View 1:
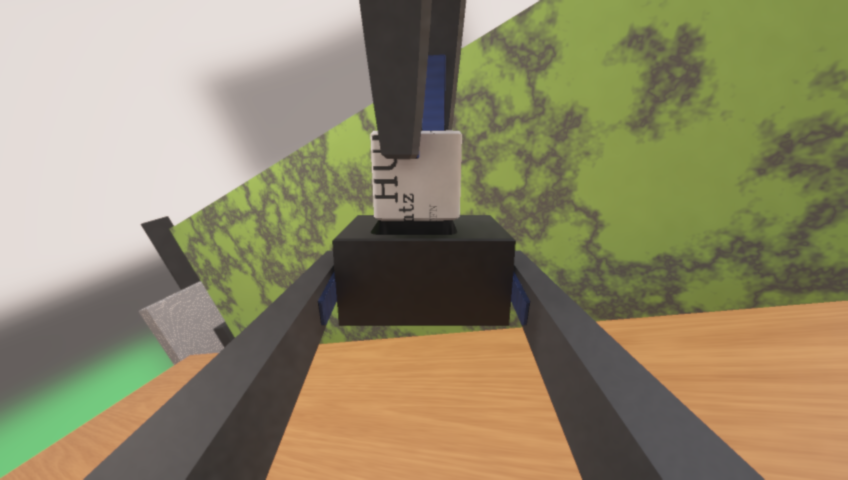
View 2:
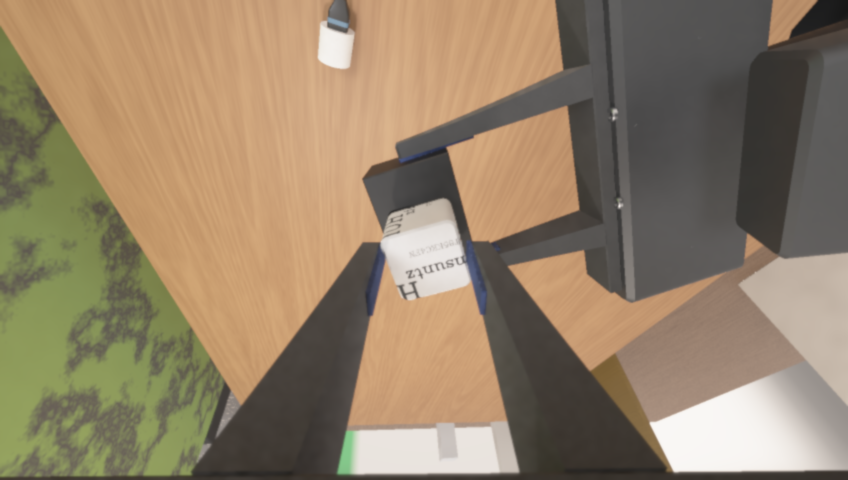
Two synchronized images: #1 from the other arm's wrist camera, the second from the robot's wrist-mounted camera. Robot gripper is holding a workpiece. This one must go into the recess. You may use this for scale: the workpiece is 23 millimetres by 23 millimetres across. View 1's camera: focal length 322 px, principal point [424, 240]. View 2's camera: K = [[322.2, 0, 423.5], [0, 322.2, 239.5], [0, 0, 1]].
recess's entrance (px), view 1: [414, 224]
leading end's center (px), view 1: [417, 212]
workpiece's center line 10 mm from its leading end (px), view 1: [417, 178]
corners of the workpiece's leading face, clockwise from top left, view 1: [385, 206], [451, 206], [457, 220], [375, 220]
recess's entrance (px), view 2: [425, 232]
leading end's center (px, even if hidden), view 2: [426, 234]
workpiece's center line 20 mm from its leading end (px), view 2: [426, 259]
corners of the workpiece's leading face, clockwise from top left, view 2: [388, 215], [447, 198], [462, 251], [407, 266]
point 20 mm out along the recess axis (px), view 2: [426, 256]
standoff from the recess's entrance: 3.8 mm
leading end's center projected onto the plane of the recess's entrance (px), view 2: [426, 230]
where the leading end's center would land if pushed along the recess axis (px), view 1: [417, 225]
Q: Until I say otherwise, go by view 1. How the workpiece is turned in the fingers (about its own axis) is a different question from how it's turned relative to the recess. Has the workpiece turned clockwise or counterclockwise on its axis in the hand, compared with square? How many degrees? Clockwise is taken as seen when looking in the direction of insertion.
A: counterclockwise, 16°
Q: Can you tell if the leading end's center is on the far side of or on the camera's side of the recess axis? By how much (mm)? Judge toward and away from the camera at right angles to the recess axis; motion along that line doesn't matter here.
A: camera's side, 0.4 mm
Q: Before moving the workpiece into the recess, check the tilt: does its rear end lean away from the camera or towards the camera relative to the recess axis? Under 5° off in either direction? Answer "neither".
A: neither
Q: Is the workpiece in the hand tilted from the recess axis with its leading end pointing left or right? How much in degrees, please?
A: 0°
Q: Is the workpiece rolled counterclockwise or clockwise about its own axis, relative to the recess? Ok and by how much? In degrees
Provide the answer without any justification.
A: 0°
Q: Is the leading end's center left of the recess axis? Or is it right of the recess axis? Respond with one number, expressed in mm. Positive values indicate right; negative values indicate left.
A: 0.8
